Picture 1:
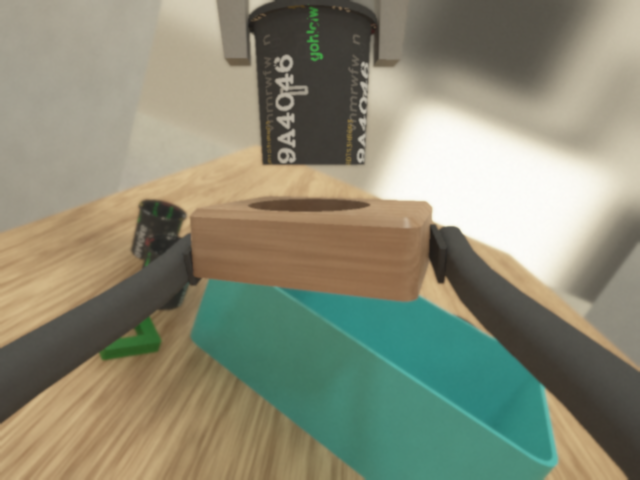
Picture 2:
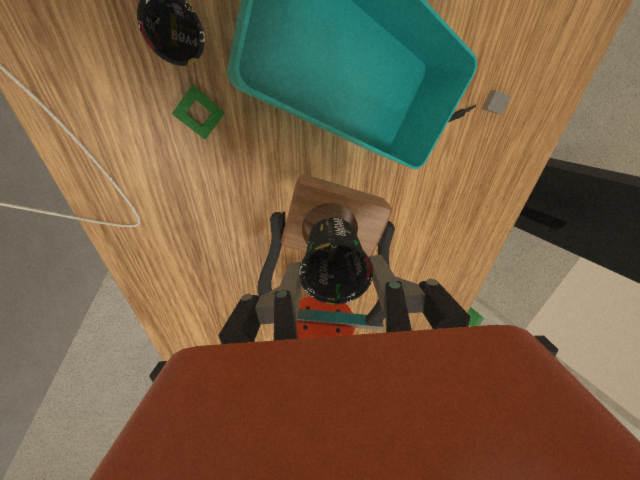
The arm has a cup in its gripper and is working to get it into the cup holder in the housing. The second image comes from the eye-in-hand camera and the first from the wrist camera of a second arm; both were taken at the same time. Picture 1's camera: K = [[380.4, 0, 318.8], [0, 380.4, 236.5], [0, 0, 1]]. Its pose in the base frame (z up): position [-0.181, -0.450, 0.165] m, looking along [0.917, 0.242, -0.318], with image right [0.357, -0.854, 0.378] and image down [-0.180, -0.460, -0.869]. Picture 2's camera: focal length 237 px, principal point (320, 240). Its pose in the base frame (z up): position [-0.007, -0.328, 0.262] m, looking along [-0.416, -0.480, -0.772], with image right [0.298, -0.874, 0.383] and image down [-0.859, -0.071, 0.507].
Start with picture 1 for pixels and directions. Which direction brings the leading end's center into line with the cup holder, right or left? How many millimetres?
1.4 mm left
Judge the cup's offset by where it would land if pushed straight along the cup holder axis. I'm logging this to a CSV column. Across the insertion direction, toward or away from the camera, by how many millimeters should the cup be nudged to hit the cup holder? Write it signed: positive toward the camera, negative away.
-2.0
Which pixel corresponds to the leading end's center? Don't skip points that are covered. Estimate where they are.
(313, 165)
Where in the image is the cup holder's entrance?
(309, 204)
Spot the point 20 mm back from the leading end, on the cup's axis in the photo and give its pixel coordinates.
(313, 97)
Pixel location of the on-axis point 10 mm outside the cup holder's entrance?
(309, 172)
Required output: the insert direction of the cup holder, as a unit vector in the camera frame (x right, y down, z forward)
[0.00, 0.98, 0.19]
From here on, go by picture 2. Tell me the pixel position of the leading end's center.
(332, 240)
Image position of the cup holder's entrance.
(329, 230)
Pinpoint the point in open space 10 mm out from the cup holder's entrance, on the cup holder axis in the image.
(330, 236)
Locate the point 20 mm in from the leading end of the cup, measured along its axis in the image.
(334, 255)
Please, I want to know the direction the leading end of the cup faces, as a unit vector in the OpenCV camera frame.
[0.01, -0.43, 0.90]
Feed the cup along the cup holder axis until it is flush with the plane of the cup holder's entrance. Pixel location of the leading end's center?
(332, 232)
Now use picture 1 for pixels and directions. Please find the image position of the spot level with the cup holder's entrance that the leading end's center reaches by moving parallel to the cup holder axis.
(313, 204)
